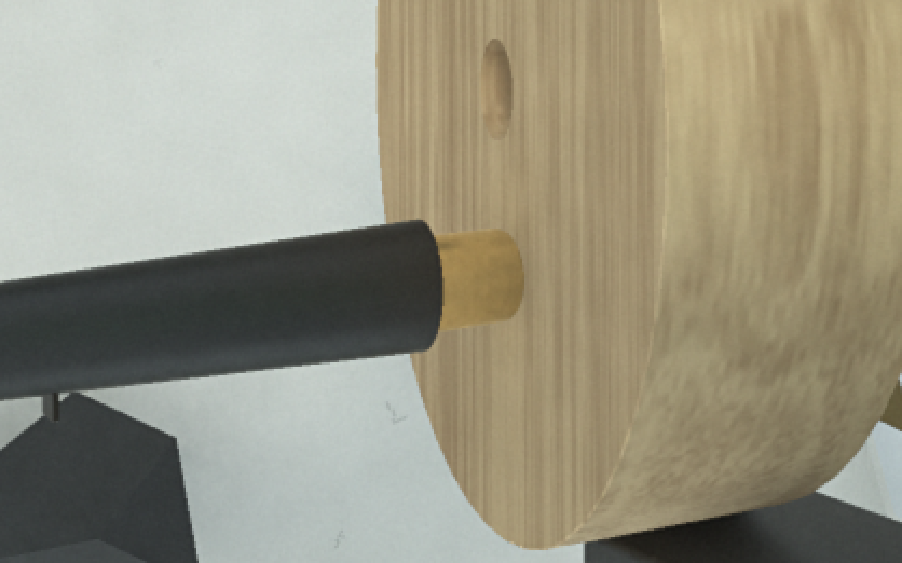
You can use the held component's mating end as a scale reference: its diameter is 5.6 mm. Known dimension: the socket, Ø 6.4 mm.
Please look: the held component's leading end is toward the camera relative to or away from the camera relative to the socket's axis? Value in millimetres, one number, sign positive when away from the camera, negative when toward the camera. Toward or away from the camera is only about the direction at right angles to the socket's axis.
-1
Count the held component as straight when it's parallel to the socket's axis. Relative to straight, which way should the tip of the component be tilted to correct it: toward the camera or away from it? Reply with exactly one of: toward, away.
toward
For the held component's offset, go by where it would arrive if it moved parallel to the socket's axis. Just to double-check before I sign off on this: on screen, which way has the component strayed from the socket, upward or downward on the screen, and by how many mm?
Downward, 11 mm
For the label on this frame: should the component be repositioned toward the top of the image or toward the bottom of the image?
Top
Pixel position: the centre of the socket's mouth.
(495, 89)
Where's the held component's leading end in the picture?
(502, 274)
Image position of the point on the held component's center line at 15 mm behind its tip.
(261, 306)
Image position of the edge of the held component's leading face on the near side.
(525, 274)
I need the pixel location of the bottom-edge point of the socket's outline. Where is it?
(498, 140)
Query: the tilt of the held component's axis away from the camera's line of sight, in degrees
61
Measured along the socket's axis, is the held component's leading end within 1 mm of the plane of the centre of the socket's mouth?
yes
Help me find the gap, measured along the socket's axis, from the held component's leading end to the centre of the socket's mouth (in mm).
1
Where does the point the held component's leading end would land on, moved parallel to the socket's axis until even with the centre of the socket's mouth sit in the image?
(511, 273)
